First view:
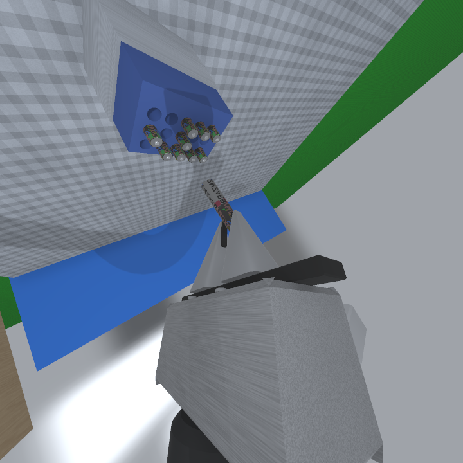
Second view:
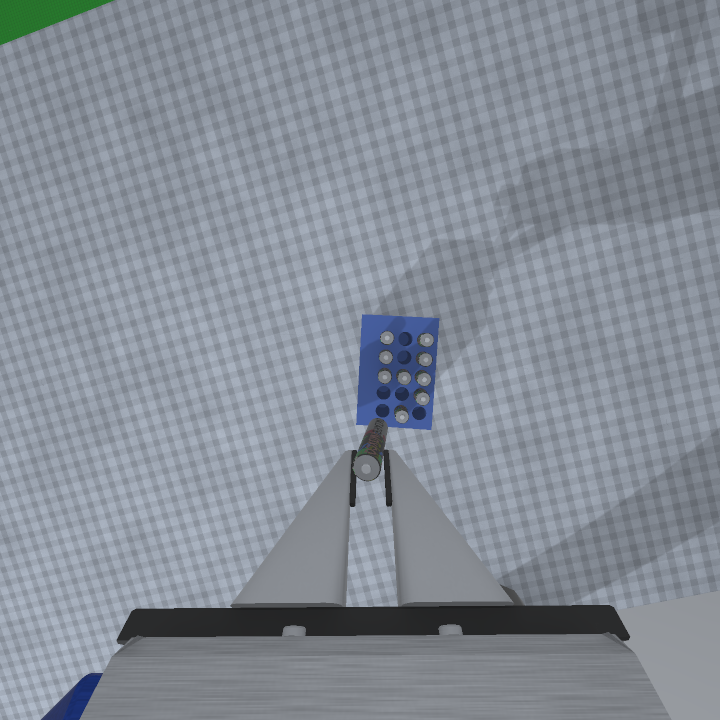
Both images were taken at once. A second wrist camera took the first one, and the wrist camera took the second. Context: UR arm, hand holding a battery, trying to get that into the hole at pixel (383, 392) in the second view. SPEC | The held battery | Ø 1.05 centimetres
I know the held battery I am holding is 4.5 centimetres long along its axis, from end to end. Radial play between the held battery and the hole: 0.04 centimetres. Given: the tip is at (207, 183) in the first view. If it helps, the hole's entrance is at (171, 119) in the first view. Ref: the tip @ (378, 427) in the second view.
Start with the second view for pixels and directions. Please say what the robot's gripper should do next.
Swing the battery's back end 5° to the right, pivoting on its tip. Shift the battery 3.5 mm to the right and 4.4 mm toward the top of the picture. Then push it straight in.

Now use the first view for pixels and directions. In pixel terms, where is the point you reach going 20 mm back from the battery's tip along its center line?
(220, 204)

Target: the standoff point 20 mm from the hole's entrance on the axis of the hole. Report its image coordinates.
(182, 137)

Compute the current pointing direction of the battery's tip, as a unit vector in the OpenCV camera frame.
[-0.53, -0.82, 0.22]

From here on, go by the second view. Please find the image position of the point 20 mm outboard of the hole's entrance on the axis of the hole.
(383, 398)

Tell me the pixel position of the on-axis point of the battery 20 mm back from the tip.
(373, 442)

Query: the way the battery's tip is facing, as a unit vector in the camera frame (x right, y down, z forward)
[0.13, -0.06, 0.99]

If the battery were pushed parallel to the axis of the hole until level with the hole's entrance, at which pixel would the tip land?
(379, 398)

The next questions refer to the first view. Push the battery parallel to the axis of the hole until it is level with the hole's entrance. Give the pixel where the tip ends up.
(167, 114)
